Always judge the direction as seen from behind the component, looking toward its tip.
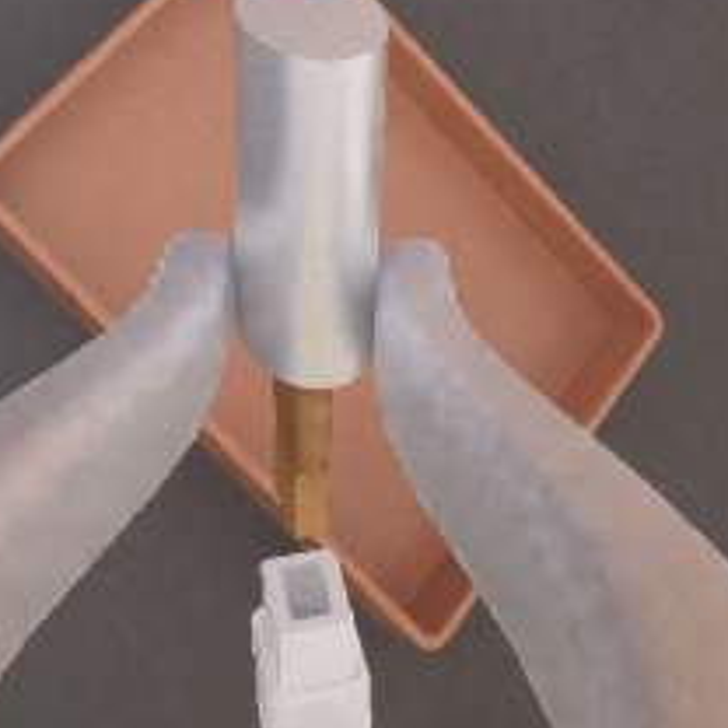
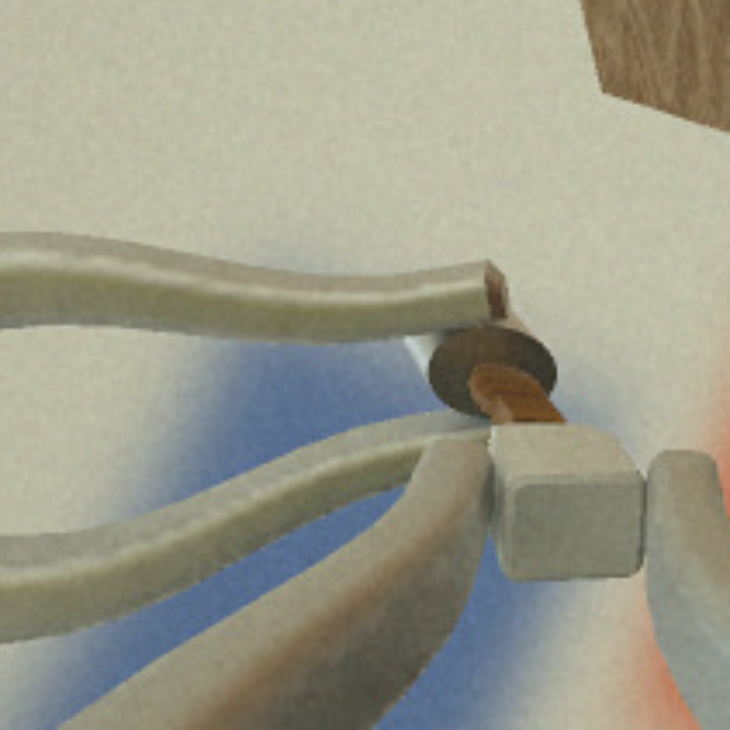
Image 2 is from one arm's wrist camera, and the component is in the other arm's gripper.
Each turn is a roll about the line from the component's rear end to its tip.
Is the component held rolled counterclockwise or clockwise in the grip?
Counterclockwise
